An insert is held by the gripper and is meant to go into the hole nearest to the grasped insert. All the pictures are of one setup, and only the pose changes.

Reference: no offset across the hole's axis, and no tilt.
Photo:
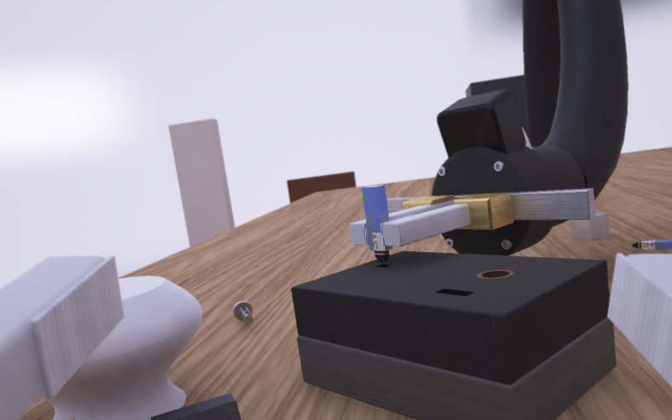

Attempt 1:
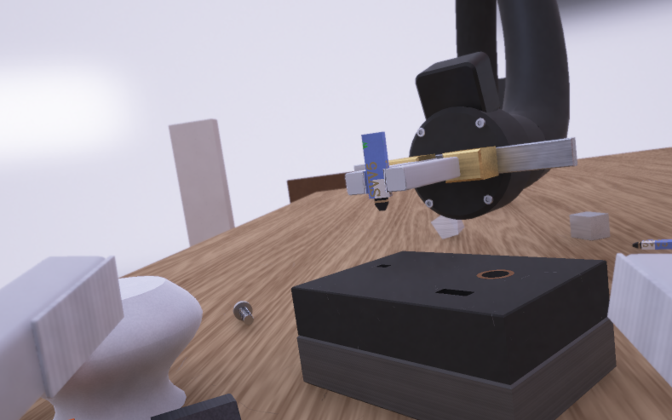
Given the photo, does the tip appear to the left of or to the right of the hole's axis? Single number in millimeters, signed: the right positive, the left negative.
2.7
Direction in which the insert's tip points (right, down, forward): [0.13, 0.98, 0.14]

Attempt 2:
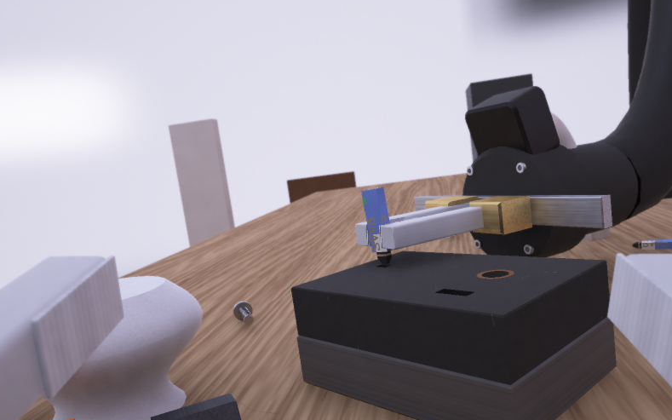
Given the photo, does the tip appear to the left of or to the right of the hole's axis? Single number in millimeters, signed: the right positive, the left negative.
1.1
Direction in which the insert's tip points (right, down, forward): [0.18, 0.98, 0.08]
